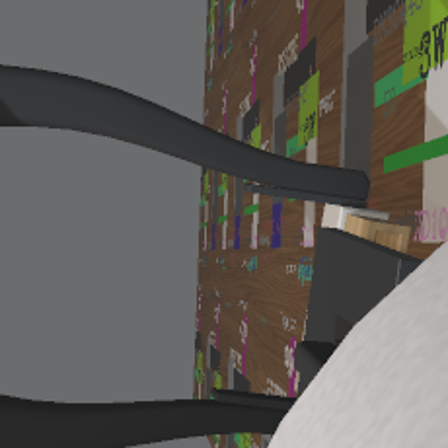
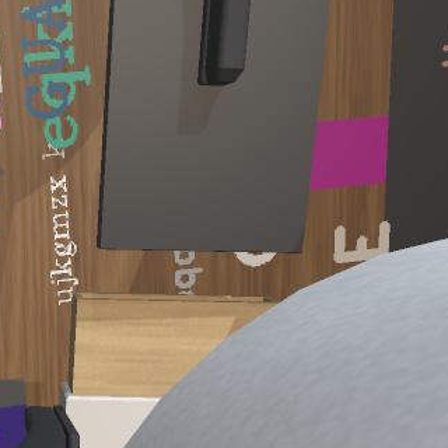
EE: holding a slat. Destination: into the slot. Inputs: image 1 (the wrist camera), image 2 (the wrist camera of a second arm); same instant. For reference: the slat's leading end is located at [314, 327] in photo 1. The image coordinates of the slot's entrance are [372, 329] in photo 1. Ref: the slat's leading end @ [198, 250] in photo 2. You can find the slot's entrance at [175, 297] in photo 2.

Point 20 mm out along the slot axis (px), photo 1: [398, 348]
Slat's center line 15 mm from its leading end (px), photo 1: [332, 343]
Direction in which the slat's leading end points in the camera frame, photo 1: [0.01, -0.09, 1.00]
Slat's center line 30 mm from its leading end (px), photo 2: [211, 96]
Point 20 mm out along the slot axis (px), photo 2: [182, 208]
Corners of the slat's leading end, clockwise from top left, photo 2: [96, 247], [292, 251], [302, 253], [100, 249]
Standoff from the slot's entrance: 12.6 mm
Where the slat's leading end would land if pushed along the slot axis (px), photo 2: [193, 311]
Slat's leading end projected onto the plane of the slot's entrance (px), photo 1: [303, 316]
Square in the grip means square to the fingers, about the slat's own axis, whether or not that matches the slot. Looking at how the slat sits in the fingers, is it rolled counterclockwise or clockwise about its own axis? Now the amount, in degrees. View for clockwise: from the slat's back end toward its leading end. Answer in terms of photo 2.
Clockwise, 5 degrees
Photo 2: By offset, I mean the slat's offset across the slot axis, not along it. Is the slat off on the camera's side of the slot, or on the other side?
the camera's side
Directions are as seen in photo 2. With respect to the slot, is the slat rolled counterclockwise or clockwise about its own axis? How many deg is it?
Counterclockwise, 2 degrees
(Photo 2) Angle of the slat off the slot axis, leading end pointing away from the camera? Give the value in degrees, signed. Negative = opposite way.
-2
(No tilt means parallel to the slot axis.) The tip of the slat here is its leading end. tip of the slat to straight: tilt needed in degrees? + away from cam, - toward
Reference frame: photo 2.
+2°
